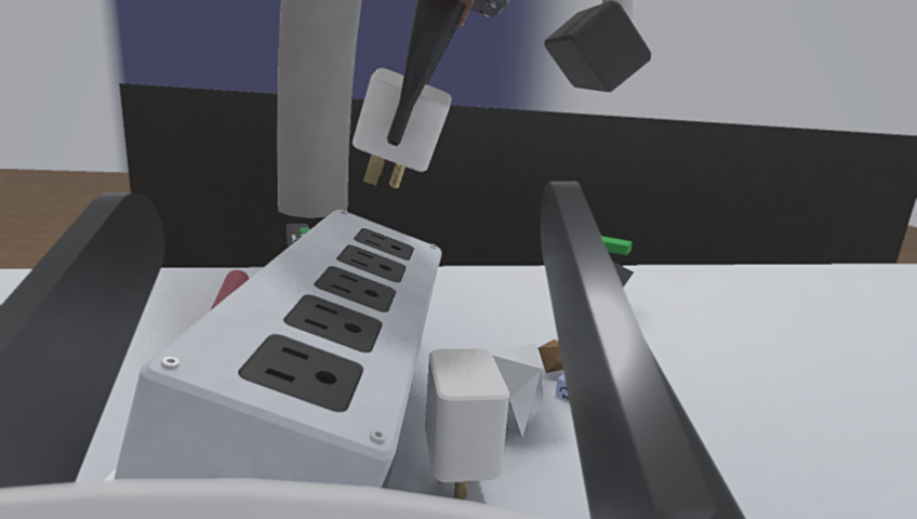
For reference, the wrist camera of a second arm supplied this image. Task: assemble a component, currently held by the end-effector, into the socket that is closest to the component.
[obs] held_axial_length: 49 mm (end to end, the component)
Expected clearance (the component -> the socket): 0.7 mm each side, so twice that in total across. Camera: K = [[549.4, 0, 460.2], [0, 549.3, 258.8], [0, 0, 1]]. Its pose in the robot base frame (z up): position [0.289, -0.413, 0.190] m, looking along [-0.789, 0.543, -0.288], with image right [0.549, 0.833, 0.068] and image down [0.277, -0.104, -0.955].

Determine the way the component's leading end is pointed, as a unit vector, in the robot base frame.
[-0.34, -0.12, -0.93]
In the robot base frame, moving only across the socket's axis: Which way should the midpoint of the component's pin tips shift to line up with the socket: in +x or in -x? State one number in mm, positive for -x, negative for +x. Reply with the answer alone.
-4.6
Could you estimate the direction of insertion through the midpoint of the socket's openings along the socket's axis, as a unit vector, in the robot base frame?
[-0.17, -0.25, -0.95]
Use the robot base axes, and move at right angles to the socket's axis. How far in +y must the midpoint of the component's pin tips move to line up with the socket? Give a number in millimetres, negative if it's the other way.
10.1
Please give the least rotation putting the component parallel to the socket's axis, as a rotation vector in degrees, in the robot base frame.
[-7, -9, 4]
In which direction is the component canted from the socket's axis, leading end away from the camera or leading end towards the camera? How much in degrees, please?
Away, 11.9 degrees
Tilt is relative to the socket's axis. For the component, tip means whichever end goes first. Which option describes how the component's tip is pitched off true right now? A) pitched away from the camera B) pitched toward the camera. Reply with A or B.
A
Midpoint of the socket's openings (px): [385, 243]
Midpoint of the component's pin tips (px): [382, 181]
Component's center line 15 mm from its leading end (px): [391, 154]
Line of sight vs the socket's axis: 72.6 degrees
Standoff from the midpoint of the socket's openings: 29.7 mm
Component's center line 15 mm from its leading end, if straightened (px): [392, 153]
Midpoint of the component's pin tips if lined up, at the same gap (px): [404, 189]
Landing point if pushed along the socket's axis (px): [363, 236]
